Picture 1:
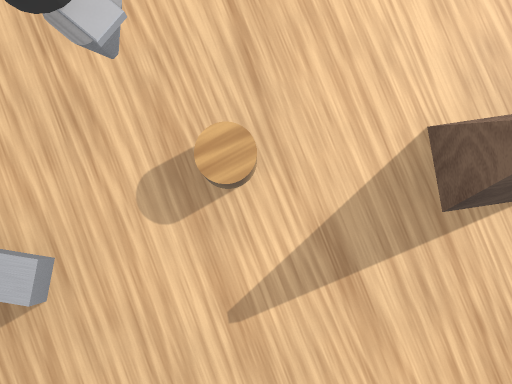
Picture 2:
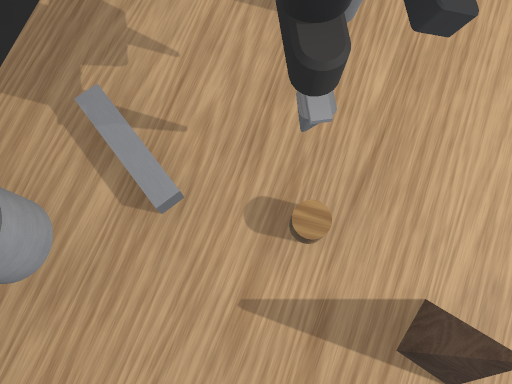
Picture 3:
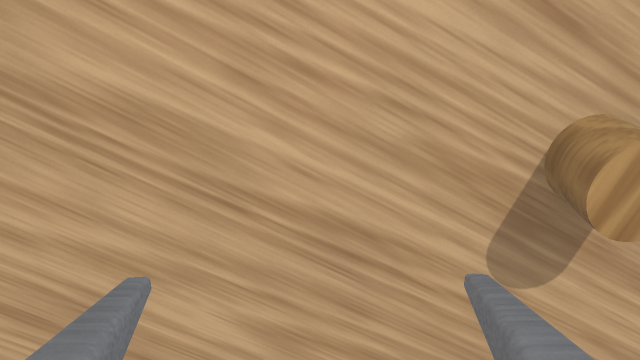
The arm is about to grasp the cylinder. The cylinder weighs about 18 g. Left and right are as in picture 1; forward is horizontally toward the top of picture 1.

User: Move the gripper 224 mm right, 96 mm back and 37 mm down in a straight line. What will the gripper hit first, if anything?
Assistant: Nothing
